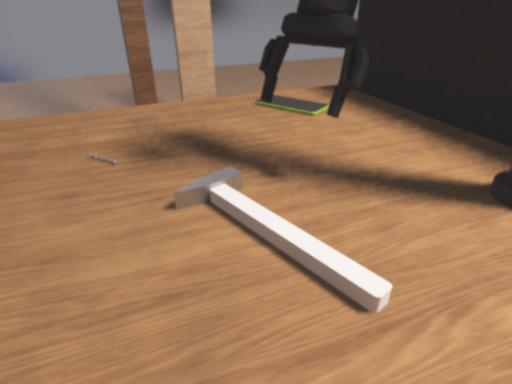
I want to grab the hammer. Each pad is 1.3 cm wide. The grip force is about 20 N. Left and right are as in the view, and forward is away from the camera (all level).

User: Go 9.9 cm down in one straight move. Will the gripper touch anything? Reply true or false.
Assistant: true
